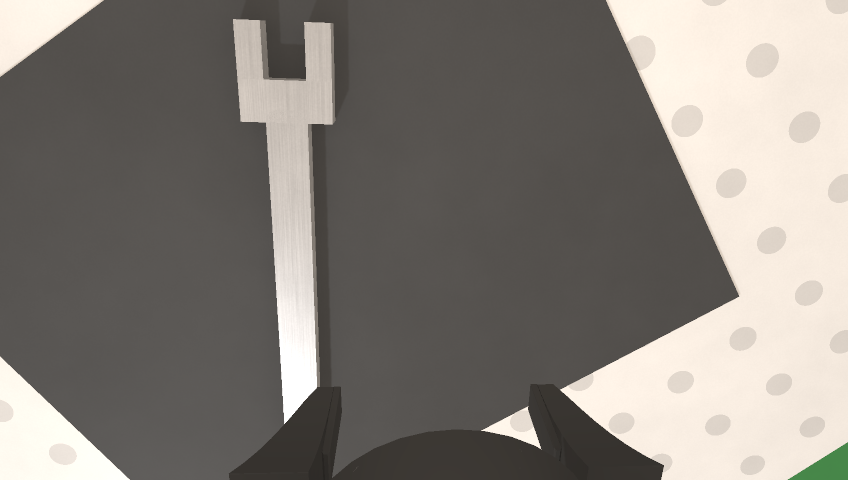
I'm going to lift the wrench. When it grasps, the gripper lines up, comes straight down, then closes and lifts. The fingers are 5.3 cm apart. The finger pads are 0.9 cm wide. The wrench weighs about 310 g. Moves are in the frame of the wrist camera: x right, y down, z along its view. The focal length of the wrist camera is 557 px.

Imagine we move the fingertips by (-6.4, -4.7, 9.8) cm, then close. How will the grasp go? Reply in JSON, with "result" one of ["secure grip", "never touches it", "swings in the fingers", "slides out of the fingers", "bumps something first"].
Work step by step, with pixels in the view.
Open fingertips: (233, 234) and (350, 234)
Their height above the table: 0.2 cm
Way in: clear.
The fingers overlap it by 0.8 cm from their tips.
Width at the pads: 1.6 cm
Once gripped, the pads press on it head-on.
Weight: about 310 g
Center of mass: (294, 240), 0.2 cm horizontally from the middle of where it's gripped
The pads can hold that.
Answer: {"result": "secure grip"}

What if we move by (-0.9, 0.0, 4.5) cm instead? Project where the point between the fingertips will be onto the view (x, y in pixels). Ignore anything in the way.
(407, 362)

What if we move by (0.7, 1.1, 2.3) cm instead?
(455, 412)

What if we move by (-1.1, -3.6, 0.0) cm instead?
(396, 270)

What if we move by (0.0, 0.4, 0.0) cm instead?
(434, 412)

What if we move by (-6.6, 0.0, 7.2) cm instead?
(271, 347)

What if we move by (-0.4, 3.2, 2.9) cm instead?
(420, 468)
